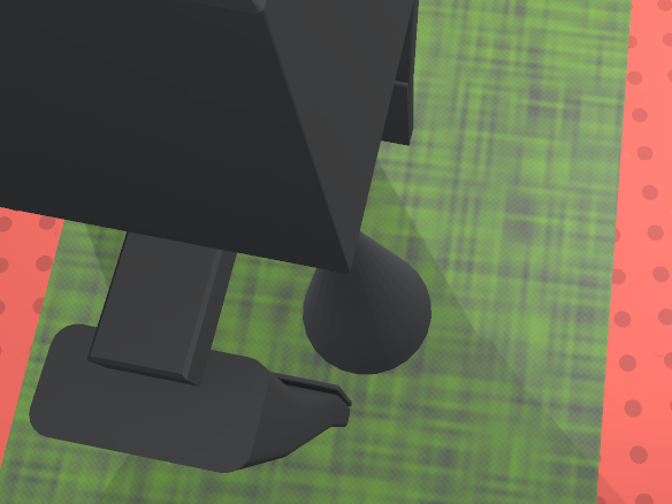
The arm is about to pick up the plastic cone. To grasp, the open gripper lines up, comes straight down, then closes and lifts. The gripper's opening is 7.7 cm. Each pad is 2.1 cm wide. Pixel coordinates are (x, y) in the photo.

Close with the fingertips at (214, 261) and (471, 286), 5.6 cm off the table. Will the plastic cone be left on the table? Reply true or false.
false
